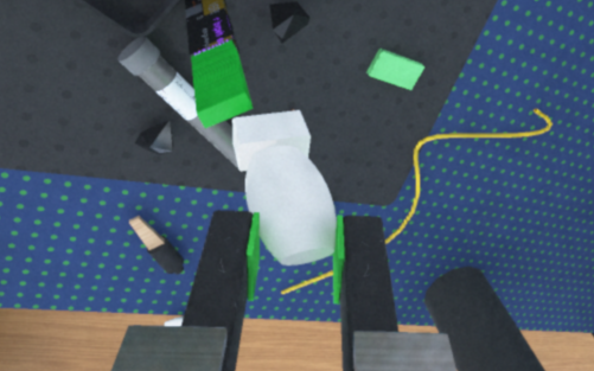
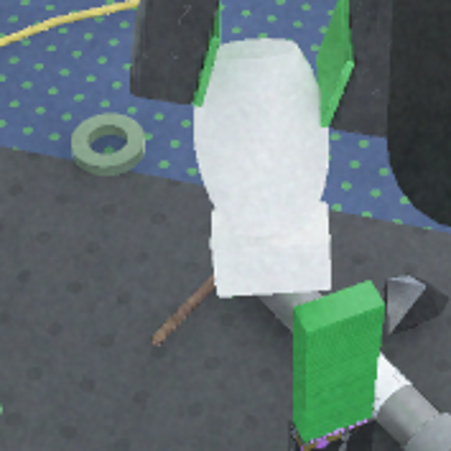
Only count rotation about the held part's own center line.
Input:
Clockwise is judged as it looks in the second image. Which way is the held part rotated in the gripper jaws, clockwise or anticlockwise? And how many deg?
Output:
clockwise, 3 degrees

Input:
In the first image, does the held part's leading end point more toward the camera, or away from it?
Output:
away

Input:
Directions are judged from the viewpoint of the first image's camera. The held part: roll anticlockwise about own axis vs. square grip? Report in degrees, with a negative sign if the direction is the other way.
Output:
-3

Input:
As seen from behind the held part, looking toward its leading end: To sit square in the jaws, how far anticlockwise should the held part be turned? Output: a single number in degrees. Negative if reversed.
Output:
3

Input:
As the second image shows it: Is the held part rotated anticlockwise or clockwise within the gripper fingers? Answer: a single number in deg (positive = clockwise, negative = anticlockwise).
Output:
3
